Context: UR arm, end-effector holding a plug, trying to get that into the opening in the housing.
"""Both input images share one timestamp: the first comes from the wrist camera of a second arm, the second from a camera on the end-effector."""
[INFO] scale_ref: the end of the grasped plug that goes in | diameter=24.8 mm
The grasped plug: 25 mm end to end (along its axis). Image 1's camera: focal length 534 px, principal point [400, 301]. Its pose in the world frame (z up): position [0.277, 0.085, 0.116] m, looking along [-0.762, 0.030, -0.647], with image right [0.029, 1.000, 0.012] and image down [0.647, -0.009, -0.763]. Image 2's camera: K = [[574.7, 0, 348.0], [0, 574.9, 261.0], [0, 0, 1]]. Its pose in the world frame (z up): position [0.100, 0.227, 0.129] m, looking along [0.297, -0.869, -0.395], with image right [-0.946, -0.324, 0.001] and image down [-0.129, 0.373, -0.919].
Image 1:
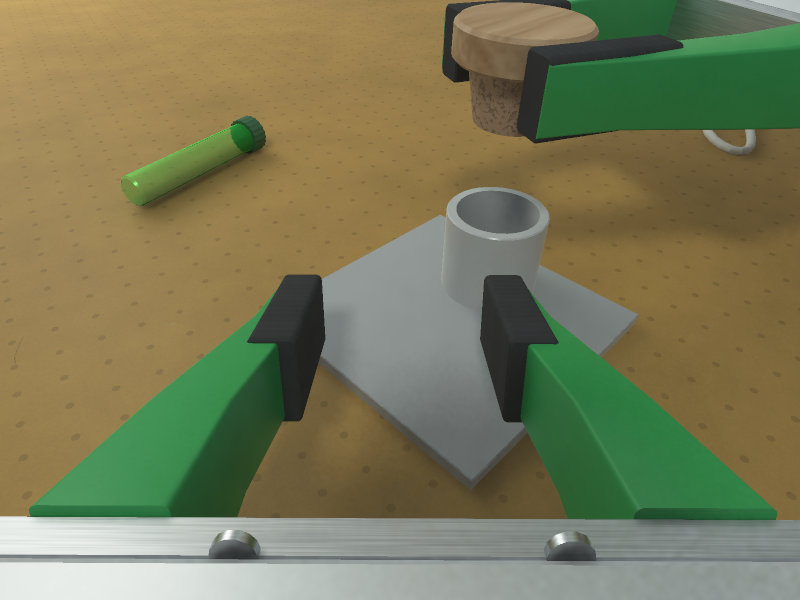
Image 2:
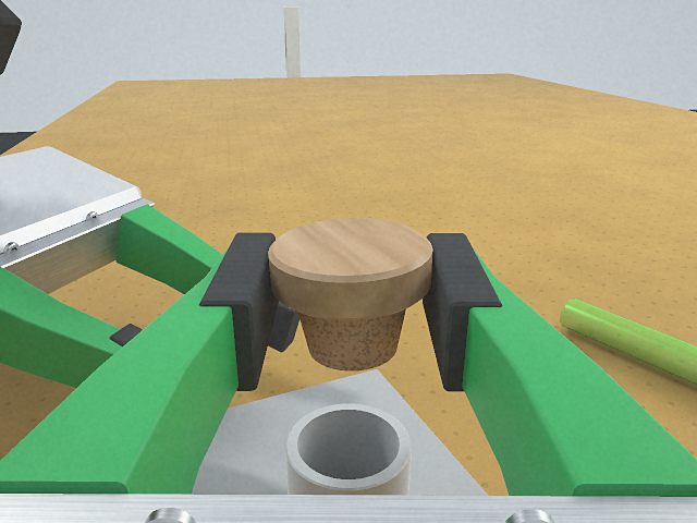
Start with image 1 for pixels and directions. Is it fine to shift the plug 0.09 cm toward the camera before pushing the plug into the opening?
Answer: Yes. It's already straight, so go ahead.
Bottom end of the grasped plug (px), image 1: [509, 120]
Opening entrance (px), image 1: [497, 210]
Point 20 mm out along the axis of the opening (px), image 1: [507, 148]
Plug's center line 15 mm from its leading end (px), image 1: [518, 63]
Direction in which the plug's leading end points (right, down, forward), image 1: [-0.02, 0.74, 0.67]
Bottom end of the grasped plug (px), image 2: [353, 345]
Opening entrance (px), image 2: [348, 441]
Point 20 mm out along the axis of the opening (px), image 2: [348, 373]
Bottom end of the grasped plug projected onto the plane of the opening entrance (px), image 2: [352, 442]
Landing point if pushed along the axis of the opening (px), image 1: [496, 209]
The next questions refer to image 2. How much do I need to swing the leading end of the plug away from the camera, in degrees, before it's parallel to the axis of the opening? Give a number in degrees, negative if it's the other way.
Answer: 0
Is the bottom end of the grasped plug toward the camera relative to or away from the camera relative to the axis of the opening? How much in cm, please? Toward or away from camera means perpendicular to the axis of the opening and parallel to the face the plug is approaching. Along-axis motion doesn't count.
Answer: 0.01 cm toward
